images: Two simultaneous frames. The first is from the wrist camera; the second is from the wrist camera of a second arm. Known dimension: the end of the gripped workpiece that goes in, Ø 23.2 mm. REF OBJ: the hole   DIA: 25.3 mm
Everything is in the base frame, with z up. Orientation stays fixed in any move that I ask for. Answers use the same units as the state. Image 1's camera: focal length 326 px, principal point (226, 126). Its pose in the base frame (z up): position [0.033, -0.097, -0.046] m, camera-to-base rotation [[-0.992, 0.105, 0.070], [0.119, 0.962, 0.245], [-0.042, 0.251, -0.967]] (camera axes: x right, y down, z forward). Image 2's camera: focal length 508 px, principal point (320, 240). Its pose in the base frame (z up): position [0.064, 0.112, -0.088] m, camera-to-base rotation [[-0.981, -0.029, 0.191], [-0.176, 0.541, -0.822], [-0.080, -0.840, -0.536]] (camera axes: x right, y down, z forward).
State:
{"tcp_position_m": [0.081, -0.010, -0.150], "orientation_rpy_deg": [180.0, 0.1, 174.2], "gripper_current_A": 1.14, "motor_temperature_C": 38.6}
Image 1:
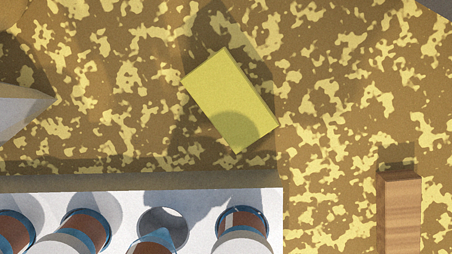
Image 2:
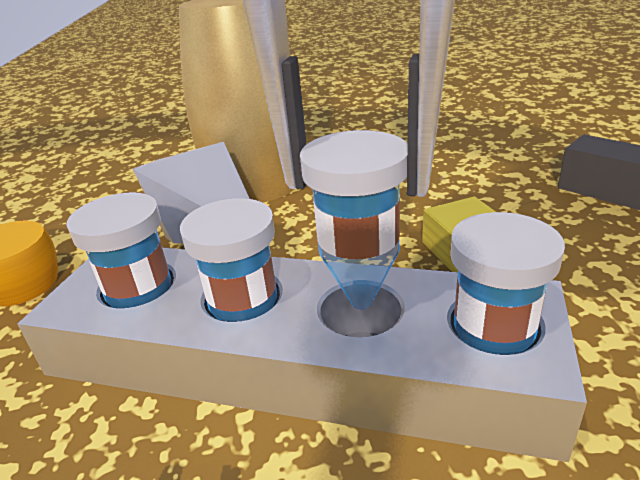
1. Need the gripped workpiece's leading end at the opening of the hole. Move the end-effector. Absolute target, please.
[0.081, -0.010, -0.151]
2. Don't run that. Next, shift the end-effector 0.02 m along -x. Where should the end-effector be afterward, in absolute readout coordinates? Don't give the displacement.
[0.061, -0.010, -0.150]
